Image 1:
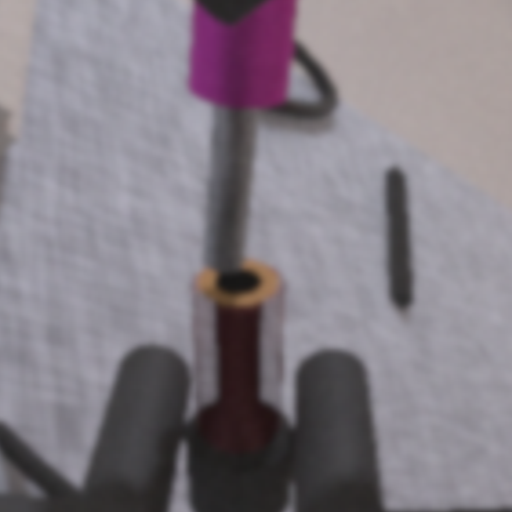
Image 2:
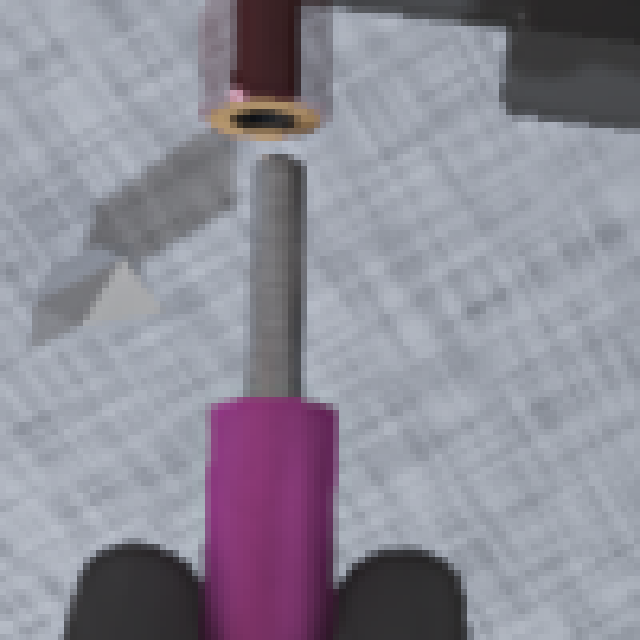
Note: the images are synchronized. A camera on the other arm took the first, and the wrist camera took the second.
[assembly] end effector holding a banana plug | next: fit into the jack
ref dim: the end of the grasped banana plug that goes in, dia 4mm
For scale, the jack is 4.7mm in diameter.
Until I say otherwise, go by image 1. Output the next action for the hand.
Swing the banana plug's tail end 5 deg left, pivoting on its leading end. Move the banana plug 1.4 mm right and 1.0 mm away from the camera. Then push it straight in.
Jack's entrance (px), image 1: (238, 281)
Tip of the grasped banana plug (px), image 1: (222, 265)
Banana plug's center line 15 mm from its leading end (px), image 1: (235, 120)
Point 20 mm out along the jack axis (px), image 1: (235, 88)
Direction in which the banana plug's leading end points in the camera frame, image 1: [-0.05, 0.89, 0.46]
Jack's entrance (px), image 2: (264, 120)
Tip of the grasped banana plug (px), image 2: (279, 161)
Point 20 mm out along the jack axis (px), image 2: (258, 406)
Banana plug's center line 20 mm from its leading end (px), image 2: (272, 442)
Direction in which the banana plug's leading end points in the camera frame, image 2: [0.04, -0.92, 0.38]
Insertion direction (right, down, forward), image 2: [0.03, -0.95, 0.30]
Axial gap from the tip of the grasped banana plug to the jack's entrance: 2.6 mm
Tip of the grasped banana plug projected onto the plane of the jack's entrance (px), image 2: (280, 127)
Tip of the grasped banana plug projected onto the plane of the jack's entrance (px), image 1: (223, 287)
